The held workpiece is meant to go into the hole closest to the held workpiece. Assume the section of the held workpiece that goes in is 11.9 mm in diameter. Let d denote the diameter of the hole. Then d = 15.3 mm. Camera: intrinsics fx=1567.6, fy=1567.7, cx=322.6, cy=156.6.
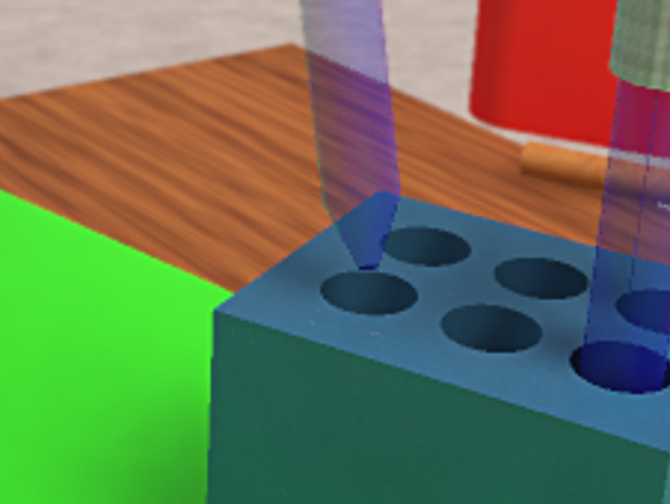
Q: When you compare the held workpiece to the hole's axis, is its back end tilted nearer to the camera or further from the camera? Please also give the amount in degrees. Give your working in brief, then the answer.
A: If it were straight, the held workpiece would be seen about 64° from end-on
It's seen about 76° from end-on
Its back end leans 76 - 64 = 12° further from the camera, so its tip points nearer to the camera
=> further, 12 degrees
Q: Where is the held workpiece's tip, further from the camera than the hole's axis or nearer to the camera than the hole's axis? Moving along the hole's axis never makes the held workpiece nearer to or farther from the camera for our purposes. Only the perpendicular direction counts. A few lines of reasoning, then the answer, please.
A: Tip at (368, 267), hole at (369, 292)
Gap along the axis ≈ 6.4 mm
Pushed straight in, it lands at (365, 305)
Its miss has a component of 13.4 px nearer to the camera
Scale that way ≈ 2.95 px/mm
Offset = 13.4 / 2.95 = 4.5 mm
=> nearer
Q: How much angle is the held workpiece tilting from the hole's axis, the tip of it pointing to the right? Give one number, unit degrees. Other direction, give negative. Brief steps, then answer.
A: Tip at (368, 267)
30 mm back along its center line: (347, 71)
If it were straight, that would be at (382, 80)
The difference has a component of 35.6 px to the left
At about 6.85 px/mm, that's 35.6 / 6.85 = 5.2 mm
Its back end leans asin(5.2 / 30) = 10° that way, so its tip points to the right
=> +10
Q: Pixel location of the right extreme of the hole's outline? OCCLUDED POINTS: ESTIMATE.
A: (418, 296)
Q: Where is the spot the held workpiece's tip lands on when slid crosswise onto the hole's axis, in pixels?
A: (372, 255)
